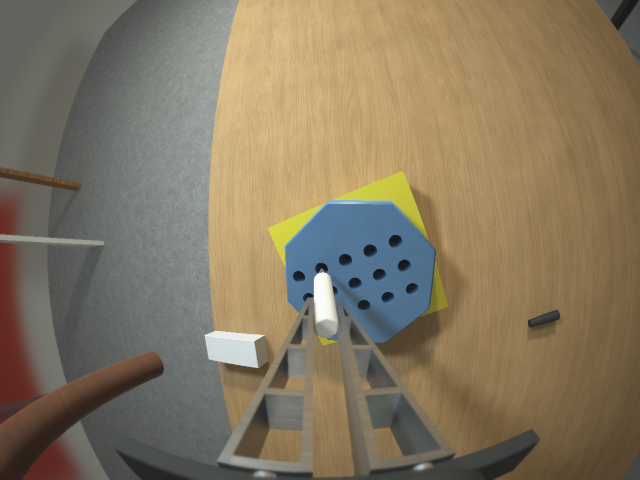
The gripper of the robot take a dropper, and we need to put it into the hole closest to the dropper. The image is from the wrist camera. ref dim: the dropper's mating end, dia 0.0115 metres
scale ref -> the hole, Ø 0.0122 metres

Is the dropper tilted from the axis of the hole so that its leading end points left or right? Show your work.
Leading end at (321, 269)
50 mm back along its center line: (323, 291)
If it were straight, that would be at (308, 290)
The difference has a component of 15.1 px right
At about 1.36 px/mm, that's 15.1 / 1.36 = 11.1 mm
Its tail end leans asin(11.1 / 50) = 13° that way, so its leading end points left
Answer: left
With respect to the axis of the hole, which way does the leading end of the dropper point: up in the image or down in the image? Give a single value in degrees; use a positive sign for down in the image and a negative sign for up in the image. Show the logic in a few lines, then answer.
Leading end at (321, 269)
50 mm back along its center line: (323, 291)
If it were straight, that would be at (308, 290)
The difference has a component of 0.4 px down in the image
At about 1.27 px/mm, that's 0.4 / 1.27 = 0.3 mm
Its tail end leans asin(0.3 / 50) = 0° that way
Answer: 0
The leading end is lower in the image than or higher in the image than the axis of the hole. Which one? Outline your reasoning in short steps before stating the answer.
Leading end at (321, 269), hole at (321, 269)
Gap along the axis ≈ 7.0 mm
Pushed straight in, it lands at (323, 267)
Its miss has a component of 1.9 px up in the image
Scale that way ≈ 1.02 px/mm
Offset = 1.9 / 1.02 = 1.9 mm
Answer: higher
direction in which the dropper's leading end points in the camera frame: [-0.02, -0.21, 0.98]
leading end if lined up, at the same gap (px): (319, 271)
